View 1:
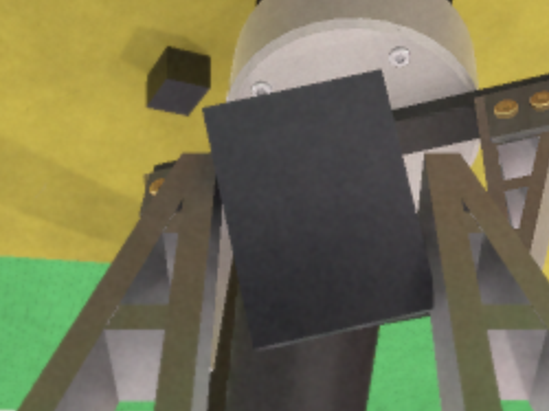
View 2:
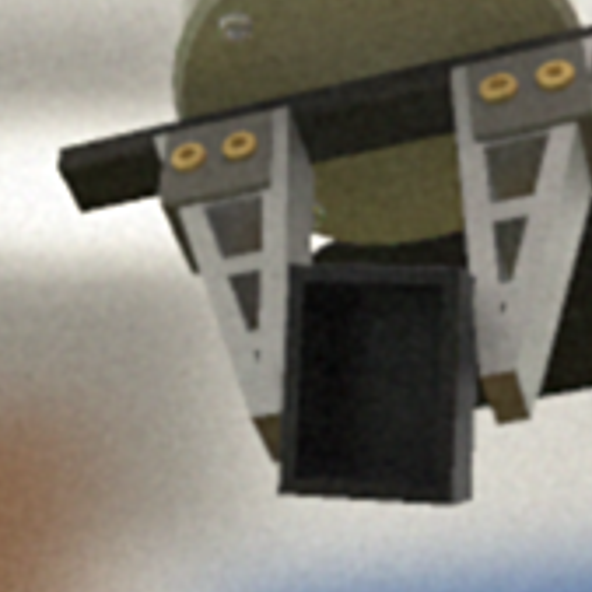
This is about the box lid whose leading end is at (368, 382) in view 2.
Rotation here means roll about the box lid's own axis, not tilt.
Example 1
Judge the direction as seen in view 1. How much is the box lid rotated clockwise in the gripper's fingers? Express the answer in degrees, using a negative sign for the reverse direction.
-13
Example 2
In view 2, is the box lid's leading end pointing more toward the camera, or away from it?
Toward
